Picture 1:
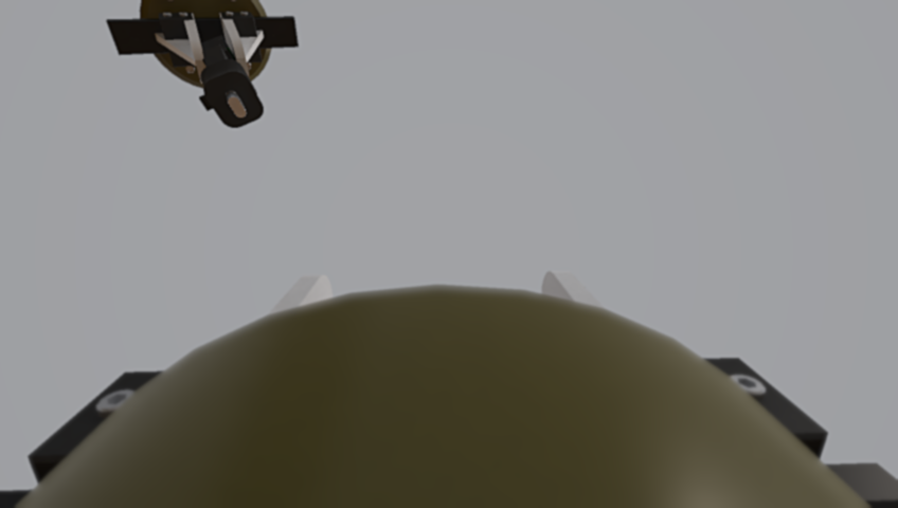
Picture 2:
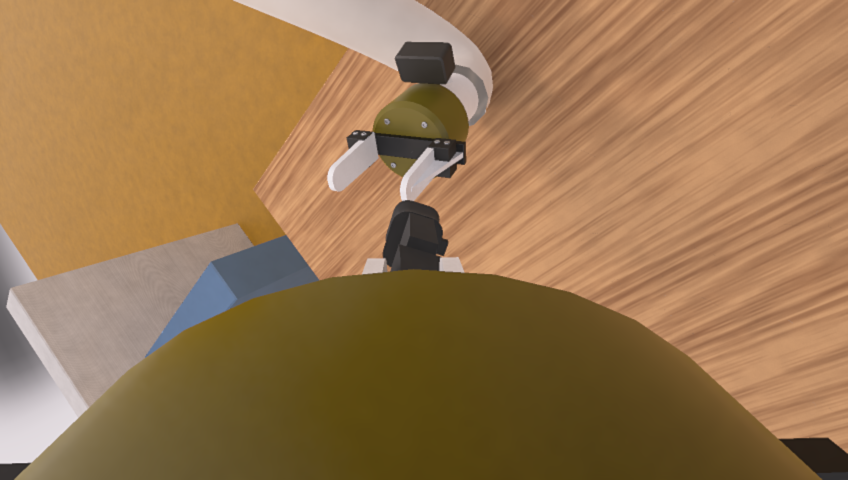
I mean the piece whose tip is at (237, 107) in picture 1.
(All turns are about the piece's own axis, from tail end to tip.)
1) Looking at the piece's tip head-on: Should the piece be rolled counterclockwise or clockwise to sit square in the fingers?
clockwise

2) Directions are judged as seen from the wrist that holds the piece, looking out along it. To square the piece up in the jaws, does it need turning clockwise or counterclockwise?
counterclockwise

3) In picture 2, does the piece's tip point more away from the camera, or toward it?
away

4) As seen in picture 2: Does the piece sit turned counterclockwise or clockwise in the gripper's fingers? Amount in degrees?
18° clockwise
